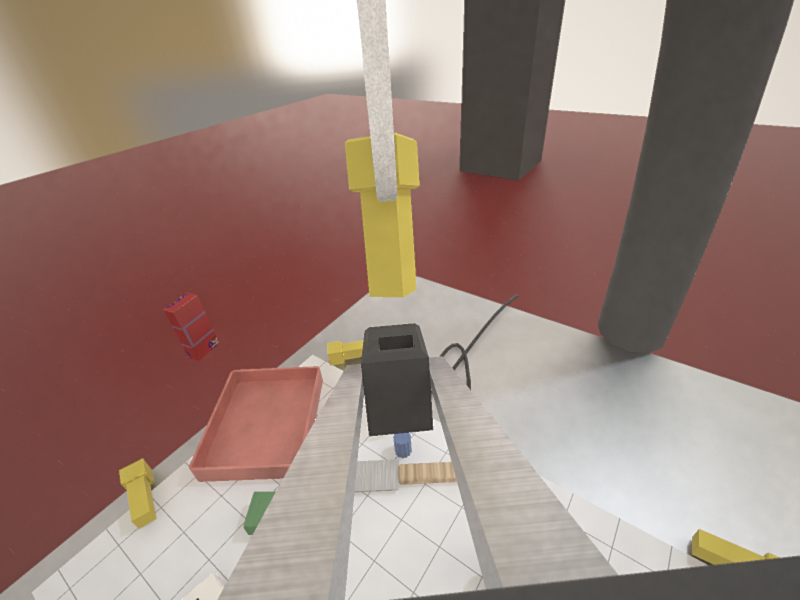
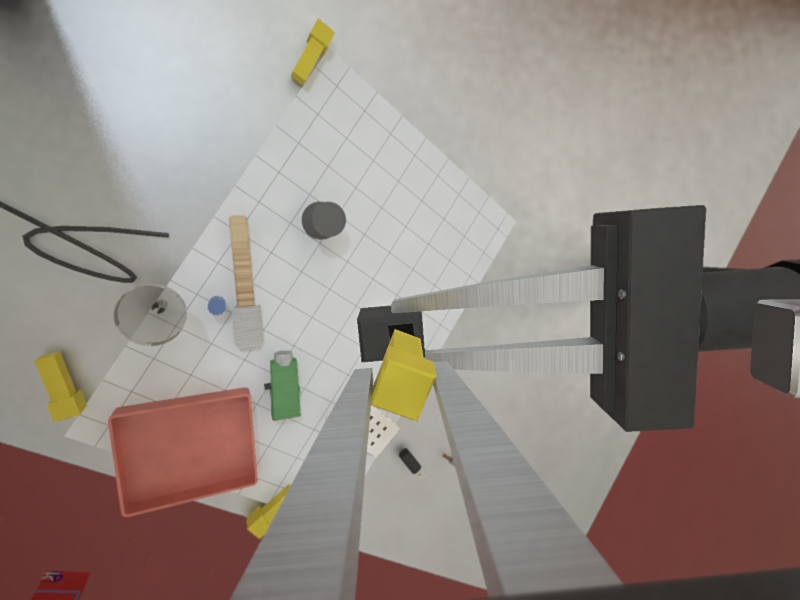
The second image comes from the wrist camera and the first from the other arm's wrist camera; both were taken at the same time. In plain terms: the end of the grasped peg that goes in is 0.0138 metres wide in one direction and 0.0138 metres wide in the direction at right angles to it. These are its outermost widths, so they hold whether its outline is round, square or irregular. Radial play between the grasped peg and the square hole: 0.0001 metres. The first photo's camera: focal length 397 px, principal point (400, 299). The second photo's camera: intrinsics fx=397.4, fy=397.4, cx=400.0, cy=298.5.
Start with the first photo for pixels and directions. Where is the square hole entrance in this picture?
(396, 342)
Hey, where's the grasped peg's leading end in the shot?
(393, 293)
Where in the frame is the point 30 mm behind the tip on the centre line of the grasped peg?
(387, 214)
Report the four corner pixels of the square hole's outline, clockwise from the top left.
(378, 337), (412, 334), (415, 347), (378, 350)
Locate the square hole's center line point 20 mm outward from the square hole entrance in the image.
(391, 294)
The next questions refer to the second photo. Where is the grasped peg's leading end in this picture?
(402, 346)
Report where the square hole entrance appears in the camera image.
(401, 336)
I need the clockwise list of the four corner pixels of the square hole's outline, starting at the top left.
(388, 325), (413, 323), (415, 347), (390, 349)
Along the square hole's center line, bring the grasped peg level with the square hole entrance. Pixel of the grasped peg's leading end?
(401, 335)
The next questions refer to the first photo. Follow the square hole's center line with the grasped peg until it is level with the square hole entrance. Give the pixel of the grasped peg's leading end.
(397, 342)
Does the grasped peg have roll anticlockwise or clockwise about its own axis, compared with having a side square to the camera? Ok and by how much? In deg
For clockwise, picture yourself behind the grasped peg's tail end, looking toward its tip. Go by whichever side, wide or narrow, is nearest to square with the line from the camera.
Clockwise, 25°
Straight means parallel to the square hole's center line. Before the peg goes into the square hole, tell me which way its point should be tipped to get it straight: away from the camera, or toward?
Away
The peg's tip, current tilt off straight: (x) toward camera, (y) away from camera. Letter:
x
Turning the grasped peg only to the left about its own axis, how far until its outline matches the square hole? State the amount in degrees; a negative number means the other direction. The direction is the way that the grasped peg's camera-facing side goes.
-25
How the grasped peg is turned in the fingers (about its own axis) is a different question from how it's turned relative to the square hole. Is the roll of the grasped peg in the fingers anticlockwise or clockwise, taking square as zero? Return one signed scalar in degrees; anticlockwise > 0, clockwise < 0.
-26
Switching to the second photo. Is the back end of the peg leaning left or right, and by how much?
Left, 2°
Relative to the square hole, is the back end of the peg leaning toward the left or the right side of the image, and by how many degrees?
Toward the left side, 2 degrees
